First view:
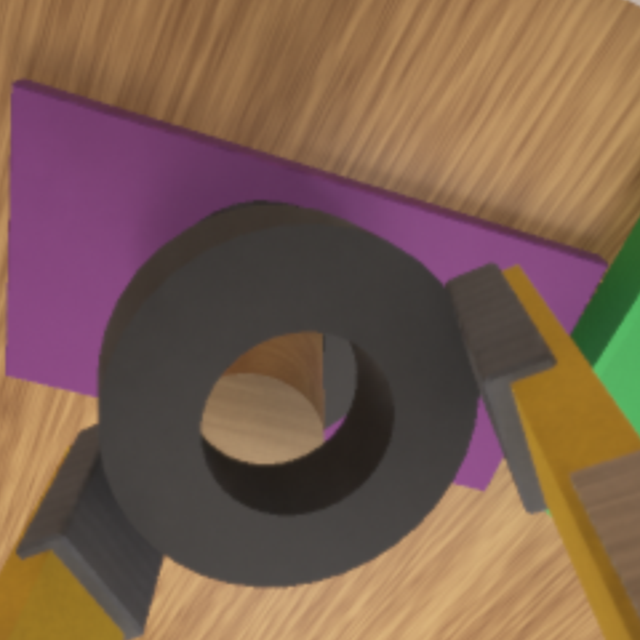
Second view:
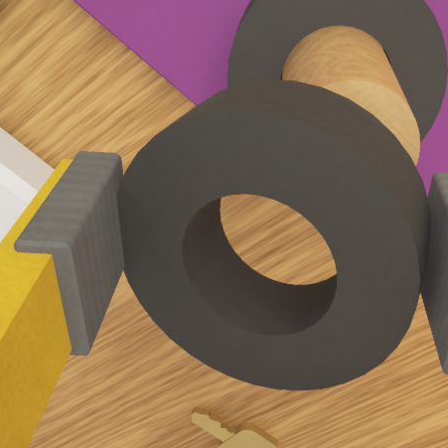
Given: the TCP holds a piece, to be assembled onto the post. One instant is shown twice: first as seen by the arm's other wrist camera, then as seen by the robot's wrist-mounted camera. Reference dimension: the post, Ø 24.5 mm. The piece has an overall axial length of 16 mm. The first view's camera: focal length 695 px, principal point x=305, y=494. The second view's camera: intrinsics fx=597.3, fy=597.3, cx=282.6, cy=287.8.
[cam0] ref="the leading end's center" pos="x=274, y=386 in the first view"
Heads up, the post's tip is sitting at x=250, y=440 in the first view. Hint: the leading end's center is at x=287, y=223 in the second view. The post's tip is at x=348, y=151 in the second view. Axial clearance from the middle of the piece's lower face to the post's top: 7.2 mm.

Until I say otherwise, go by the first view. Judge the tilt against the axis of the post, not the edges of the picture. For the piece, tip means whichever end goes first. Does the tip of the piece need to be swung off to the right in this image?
Yes.
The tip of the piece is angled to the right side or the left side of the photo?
It is angled to the left side.
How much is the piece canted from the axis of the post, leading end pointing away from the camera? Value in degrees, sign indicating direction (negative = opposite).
9
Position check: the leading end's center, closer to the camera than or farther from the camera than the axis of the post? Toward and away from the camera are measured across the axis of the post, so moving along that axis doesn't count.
closer
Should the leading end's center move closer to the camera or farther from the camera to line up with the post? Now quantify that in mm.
farther, 14.4 mm
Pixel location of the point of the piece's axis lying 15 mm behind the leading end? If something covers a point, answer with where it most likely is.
x=299, y=428
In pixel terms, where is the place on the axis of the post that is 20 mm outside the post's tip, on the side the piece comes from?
x=239, y=516
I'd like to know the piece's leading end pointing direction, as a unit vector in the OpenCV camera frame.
[-0.26, -0.49, 0.84]
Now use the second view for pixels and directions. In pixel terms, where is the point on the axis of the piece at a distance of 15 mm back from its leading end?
x=258, y=268
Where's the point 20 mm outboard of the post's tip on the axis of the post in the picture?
x=358, y=206
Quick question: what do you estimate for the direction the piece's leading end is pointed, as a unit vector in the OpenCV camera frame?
[0.30, -0.54, 0.78]
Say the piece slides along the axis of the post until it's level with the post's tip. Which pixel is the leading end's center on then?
x=287, y=204
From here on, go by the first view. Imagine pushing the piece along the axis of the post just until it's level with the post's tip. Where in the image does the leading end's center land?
x=276, y=363
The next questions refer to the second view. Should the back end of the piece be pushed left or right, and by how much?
Right, 17°
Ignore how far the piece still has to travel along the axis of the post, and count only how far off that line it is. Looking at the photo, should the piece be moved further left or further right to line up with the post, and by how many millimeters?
Further right, 11.5 mm
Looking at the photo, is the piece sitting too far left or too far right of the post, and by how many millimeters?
Too far left, 11.5 mm
